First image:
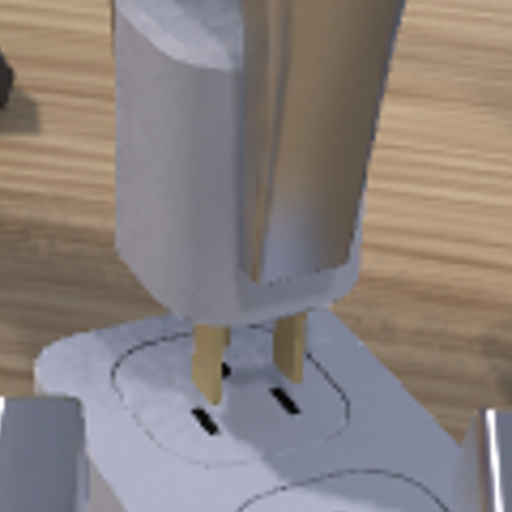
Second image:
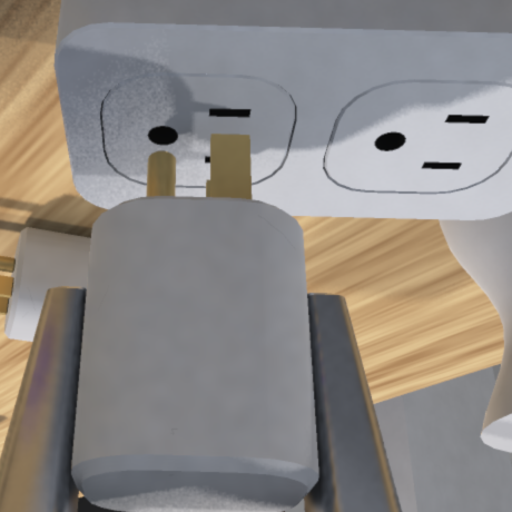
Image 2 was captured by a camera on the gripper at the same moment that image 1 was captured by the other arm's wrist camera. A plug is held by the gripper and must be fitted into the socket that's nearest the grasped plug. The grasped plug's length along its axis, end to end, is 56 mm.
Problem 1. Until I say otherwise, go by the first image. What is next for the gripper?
It's lined up and straight, so slide it straight in.
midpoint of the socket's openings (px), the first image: [230, 391]
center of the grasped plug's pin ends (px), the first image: [231, 365]
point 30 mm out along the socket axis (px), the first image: [239, 211]
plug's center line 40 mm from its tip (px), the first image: [241, 115]
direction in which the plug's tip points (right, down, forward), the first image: [-0.03, 0.82, 0.57]
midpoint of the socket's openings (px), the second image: [197, 136]
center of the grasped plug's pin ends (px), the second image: [196, 158]
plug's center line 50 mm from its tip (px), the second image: [193, 449]
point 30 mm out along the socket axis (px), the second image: [196, 290]
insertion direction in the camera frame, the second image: [0.02, -0.88, 0.47]
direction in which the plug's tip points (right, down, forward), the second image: [0.03, -0.88, 0.47]
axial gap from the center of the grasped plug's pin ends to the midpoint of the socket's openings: 4.7 mm
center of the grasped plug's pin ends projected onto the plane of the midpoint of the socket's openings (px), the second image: [196, 136]
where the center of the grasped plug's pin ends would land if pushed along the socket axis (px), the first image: [230, 391]
